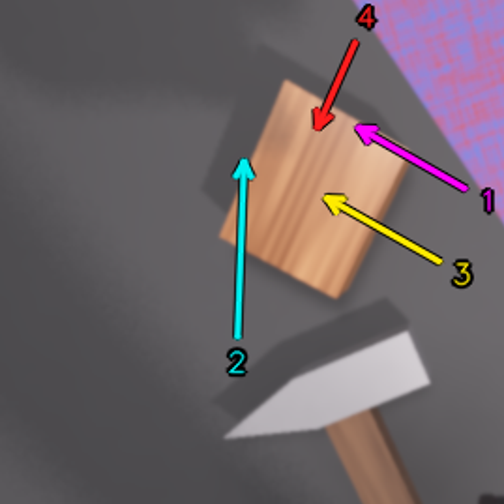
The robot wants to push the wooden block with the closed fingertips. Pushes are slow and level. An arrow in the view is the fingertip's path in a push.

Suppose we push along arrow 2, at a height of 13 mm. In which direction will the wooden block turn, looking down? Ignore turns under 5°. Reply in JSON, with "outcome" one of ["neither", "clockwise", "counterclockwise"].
{"outcome": "clockwise"}
